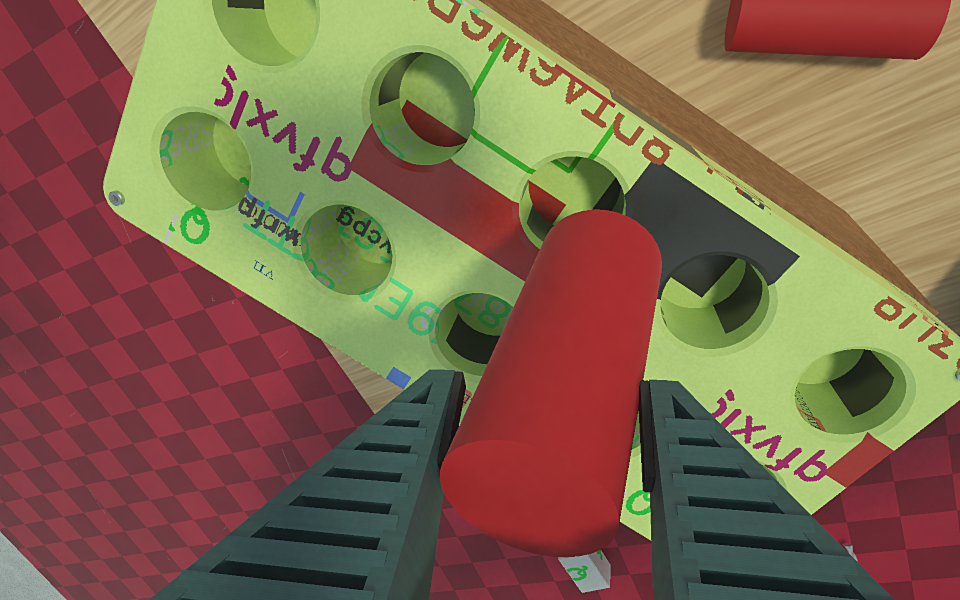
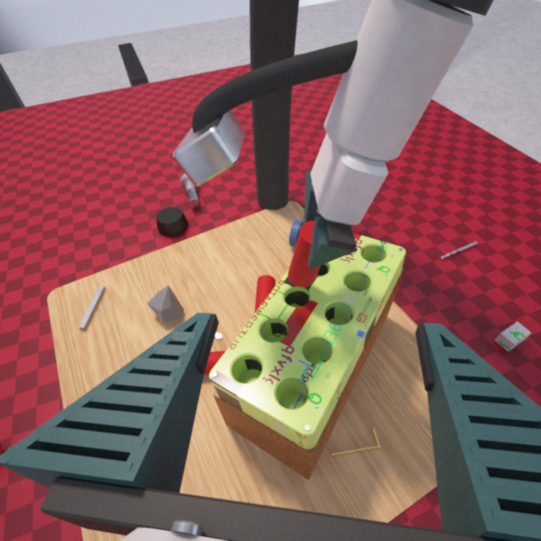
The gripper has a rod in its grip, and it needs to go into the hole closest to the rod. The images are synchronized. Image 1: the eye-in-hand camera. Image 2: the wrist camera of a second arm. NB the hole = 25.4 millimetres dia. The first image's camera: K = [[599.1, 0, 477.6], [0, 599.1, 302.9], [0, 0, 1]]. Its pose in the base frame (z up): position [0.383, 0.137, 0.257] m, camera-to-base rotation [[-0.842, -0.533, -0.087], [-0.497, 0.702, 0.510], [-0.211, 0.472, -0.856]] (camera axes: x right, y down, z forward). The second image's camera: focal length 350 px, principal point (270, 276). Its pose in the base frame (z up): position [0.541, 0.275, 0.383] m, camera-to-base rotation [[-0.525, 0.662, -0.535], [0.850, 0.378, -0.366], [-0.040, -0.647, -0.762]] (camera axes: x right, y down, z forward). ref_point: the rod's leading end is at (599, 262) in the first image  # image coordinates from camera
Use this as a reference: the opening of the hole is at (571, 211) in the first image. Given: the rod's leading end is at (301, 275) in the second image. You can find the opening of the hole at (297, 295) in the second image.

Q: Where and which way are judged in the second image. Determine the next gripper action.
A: Tilt the rod's rear end 13° left and 10° away from the camera, pivoting on its tip. Move the rod 5 mm left and 7 mm towards the camera. Then slide it straight in.

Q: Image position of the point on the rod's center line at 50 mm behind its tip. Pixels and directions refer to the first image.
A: (542, 446)

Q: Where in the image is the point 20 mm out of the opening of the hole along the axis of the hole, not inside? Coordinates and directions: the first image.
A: (568, 237)

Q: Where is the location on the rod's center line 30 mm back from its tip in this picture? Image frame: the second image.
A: (308, 256)

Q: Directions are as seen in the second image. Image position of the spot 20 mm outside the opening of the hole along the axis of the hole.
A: (295, 281)

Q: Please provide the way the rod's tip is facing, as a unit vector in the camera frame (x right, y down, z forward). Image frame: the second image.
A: [-0.13, 0.55, 0.83]

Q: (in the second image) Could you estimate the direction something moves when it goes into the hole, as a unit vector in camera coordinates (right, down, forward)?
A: [0.11, 0.68, 0.73]

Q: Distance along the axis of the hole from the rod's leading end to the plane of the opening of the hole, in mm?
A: 20 mm

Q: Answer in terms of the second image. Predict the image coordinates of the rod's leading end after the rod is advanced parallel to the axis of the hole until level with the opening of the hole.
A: (302, 289)

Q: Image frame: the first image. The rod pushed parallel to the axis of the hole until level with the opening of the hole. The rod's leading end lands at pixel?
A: (598, 233)

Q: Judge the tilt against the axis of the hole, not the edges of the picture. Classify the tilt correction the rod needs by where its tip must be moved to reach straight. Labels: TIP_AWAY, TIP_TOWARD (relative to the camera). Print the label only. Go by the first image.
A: TIP_AWAY

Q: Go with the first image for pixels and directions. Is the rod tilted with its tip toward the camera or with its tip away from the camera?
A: It's tilted 13° with its tip toward the camera.

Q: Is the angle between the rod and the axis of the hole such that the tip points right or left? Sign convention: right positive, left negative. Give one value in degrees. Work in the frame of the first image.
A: +10

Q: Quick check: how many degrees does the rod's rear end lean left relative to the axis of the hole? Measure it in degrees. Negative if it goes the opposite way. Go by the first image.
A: +10
